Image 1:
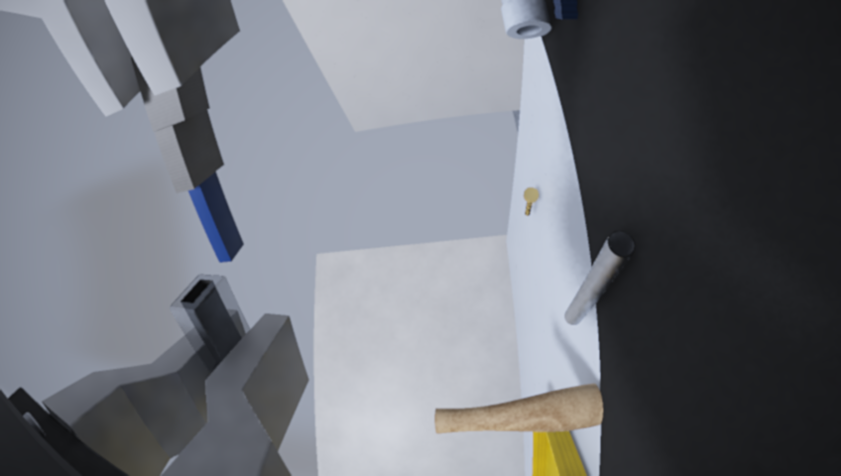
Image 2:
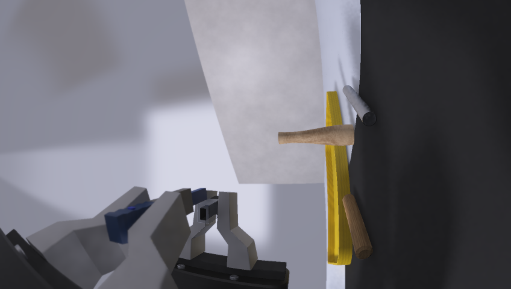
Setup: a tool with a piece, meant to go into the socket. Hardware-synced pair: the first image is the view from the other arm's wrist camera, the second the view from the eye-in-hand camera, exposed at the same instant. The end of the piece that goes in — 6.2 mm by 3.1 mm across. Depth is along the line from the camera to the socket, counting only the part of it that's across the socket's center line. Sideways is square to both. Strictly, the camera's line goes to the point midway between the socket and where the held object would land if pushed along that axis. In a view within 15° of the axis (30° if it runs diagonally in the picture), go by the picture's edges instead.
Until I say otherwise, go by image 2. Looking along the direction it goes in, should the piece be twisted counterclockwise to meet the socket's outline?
No.
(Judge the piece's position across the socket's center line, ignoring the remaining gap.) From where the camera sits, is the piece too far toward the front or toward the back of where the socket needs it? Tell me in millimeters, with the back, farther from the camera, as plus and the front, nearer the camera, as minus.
-6.7 mm
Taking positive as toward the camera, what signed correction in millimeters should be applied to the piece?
-6.7 mm
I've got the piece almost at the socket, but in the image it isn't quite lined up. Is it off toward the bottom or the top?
top
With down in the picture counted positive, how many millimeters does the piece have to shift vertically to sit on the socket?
9.7 mm
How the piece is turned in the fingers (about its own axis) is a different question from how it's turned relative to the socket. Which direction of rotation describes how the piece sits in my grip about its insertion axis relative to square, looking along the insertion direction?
Counterclockwise
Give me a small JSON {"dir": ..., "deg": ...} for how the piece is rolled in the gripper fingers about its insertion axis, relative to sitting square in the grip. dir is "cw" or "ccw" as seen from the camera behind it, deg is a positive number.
{"dir": "ccw", "deg": 7}
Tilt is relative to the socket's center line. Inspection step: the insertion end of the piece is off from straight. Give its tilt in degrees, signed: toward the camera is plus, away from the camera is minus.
3°
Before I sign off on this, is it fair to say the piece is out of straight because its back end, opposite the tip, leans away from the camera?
Yes
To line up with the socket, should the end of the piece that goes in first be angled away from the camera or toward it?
away
